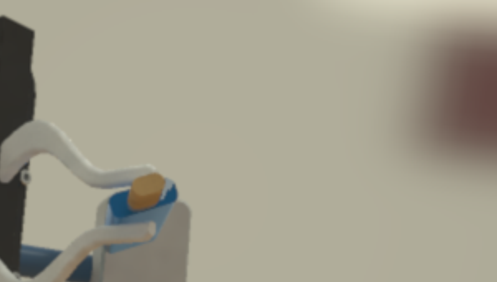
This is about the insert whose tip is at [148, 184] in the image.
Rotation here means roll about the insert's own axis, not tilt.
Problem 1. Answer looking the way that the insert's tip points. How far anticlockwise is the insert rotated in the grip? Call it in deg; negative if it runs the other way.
-21.6
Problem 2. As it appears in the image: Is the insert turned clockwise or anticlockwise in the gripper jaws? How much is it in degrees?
21.6° anticlockwise
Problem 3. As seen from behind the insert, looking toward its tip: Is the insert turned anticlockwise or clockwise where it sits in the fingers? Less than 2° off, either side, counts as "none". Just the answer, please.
clockwise
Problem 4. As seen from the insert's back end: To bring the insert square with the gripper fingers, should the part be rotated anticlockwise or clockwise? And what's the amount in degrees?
21.6° anticlockwise
